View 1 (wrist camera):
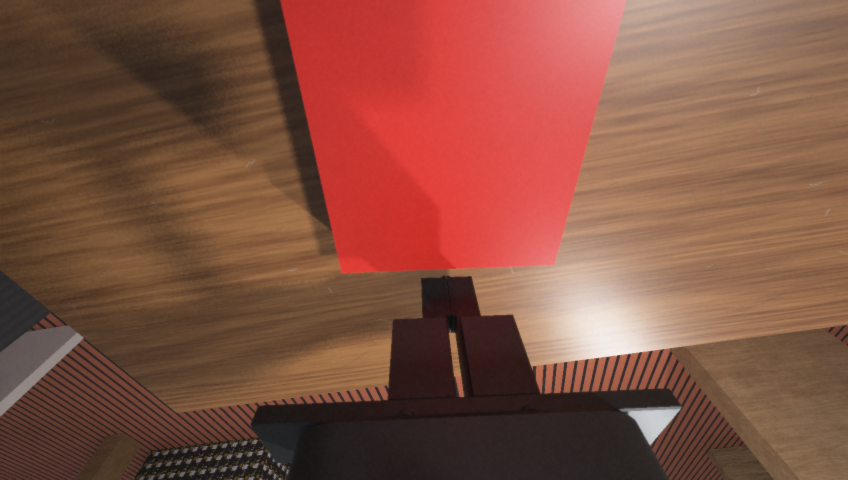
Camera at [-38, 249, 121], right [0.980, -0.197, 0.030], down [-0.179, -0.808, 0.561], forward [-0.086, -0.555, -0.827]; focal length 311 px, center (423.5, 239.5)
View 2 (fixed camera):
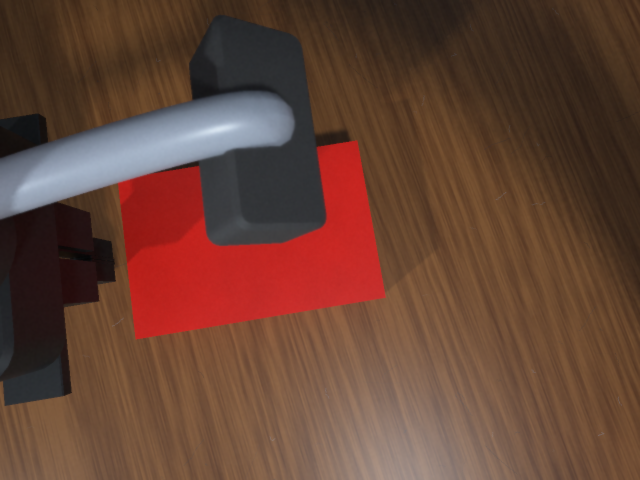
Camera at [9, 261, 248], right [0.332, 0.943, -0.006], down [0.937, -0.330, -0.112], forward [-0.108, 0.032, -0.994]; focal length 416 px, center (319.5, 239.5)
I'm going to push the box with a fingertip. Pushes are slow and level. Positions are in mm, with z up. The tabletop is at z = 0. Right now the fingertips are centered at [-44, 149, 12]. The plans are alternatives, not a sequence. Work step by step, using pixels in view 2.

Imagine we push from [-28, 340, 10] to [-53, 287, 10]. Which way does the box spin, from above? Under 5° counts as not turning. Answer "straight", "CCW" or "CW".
Center of mass: [252, 239]
Path: [428, 181] to [329, 171]
Looking along the push, its line passes 45 mm right of the center of mass.
Pushing on the right turns it counterclockwise.
Answer: CCW

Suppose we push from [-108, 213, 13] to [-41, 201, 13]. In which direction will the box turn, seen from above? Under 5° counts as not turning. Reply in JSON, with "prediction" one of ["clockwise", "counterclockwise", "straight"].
Center of mass: [252, 239]
Path: [178, 125] to [193, 238]
Looking along the push, its line passes 33 mm right of the center of mass.
Pushing on the right turns it counterclockwise.
Answer: {"prediction": "counterclockwise"}

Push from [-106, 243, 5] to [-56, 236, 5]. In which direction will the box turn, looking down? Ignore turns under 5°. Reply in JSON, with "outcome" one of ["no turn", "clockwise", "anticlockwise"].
Center of mass: [252, 239]
Path: [230, 116] to [245, 197]
The line of the push goes through the center of mass.
That leaves almost no lever to turn it.
Answer: {"outcome": "no turn"}
